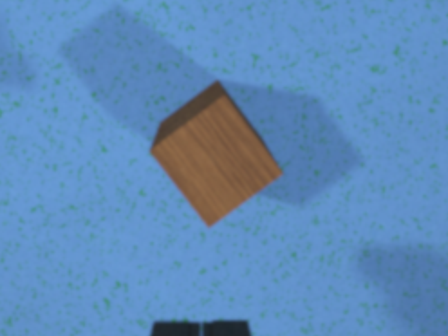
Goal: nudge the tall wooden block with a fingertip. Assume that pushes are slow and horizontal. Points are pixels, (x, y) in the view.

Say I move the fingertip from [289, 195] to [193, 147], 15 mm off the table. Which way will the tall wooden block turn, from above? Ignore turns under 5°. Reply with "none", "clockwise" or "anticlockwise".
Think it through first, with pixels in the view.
In the view, it goes mostly left.
The center of mass is at [213, 144]. Projected to the push's height, it's at [212, 136].
The push's line passes below the center of mass.
Pushing left, below the center of mass, turns it clockwise.
Answer: clockwise
